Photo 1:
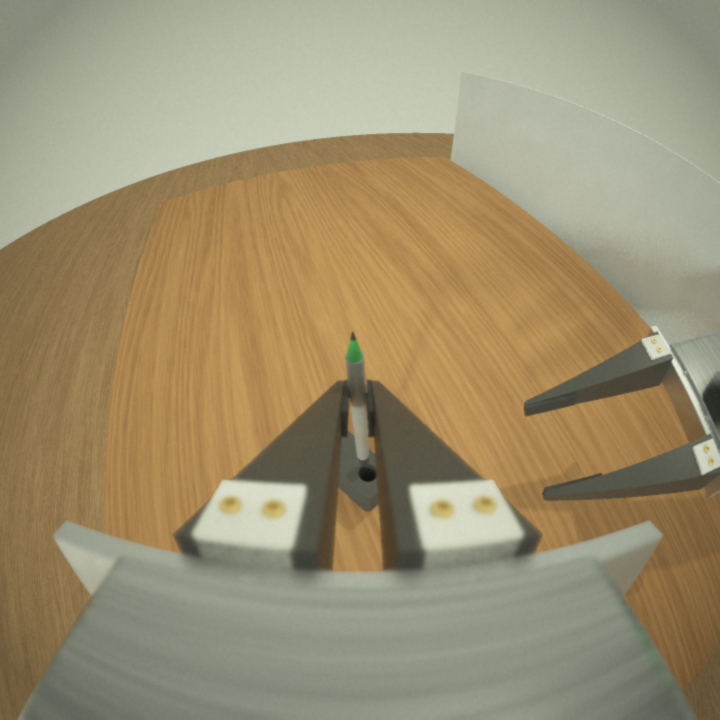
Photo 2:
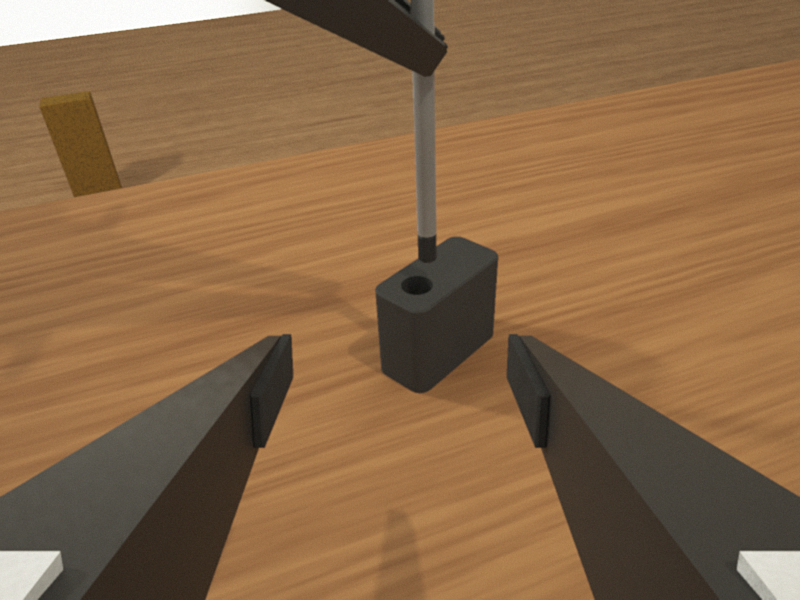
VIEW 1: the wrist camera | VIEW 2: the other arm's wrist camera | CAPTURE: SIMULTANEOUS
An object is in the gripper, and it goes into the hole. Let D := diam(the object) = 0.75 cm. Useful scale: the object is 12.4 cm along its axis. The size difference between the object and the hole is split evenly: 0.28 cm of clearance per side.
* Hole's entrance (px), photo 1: x=367, y=473
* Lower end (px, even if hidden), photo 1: x=363, y=461
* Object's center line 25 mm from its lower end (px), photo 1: x=362, y=446
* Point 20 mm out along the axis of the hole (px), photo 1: x=368, y=462
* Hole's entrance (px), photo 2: x=416, y=285
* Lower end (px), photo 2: x=427, y=259
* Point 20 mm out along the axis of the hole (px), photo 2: x=415, y=243
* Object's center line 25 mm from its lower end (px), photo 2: x=426, y=203
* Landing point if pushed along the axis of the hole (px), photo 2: x=427, y=280
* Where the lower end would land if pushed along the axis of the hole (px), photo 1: x=363, y=466

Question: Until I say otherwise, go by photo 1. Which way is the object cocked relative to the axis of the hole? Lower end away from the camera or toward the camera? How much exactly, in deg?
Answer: 0.3 degrees away

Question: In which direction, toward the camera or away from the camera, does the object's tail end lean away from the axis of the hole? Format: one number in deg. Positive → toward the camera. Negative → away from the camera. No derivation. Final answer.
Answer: 0.3

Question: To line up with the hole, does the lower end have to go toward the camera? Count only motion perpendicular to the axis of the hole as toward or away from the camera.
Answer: Yes

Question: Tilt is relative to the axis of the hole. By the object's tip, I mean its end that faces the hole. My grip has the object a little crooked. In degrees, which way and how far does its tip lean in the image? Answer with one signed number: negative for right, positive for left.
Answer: -2.5°

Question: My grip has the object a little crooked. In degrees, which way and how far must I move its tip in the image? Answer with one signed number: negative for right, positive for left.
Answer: 2.5°

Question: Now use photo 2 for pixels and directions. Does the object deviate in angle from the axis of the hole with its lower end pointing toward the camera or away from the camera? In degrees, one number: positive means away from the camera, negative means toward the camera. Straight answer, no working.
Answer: -2.5

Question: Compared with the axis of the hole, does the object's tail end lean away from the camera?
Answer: Yes
